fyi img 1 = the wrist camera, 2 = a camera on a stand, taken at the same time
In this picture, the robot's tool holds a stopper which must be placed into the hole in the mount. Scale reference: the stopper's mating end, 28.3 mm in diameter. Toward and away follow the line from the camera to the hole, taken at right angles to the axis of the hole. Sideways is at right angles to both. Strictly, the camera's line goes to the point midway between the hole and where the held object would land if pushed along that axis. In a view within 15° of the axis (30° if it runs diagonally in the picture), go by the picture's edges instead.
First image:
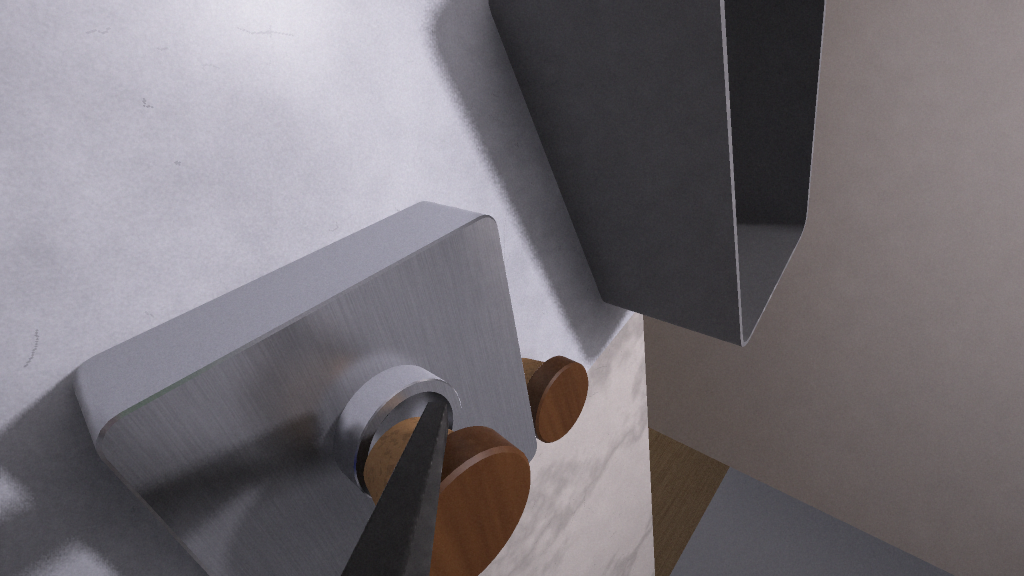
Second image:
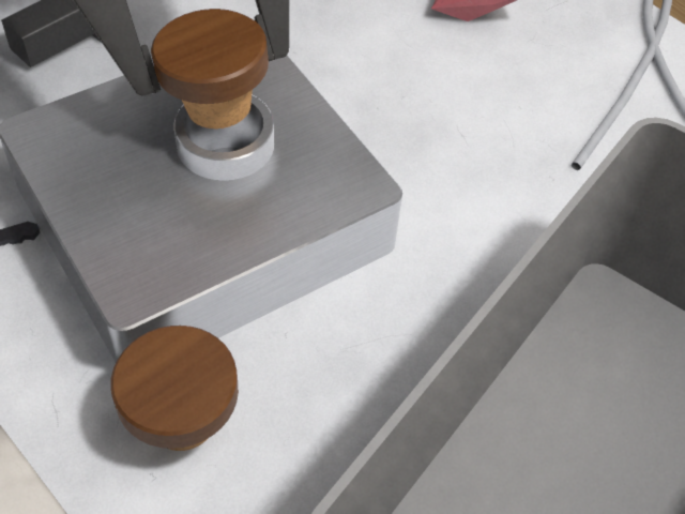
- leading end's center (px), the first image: (403, 455)
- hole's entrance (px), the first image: (413, 440)
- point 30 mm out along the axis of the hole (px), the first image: (488, 497)
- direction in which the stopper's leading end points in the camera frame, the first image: [-0.69, -0.32, 0.65]
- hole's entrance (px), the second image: (223, 123)
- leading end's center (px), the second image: (219, 106)
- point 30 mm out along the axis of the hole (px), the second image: (218, 61)
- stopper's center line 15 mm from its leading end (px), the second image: (213, 75)
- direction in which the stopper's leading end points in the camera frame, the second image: [0.02, 0.62, 0.78]
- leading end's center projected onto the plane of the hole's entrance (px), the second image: (219, 112)
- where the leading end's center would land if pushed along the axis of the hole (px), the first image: (396, 450)
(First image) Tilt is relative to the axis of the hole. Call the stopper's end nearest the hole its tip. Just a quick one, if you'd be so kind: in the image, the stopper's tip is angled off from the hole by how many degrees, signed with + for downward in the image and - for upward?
-4°
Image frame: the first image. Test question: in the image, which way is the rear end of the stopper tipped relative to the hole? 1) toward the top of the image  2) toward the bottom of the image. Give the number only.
2
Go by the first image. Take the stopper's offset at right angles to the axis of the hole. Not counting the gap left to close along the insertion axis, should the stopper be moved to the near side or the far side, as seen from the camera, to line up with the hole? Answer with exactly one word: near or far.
far
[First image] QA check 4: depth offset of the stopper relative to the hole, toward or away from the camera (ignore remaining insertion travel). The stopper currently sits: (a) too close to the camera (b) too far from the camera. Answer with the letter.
a
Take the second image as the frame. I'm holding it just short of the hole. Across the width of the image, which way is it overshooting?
To the left.
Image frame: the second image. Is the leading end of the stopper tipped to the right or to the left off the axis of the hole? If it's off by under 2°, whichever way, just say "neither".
right
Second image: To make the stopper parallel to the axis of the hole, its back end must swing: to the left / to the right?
right
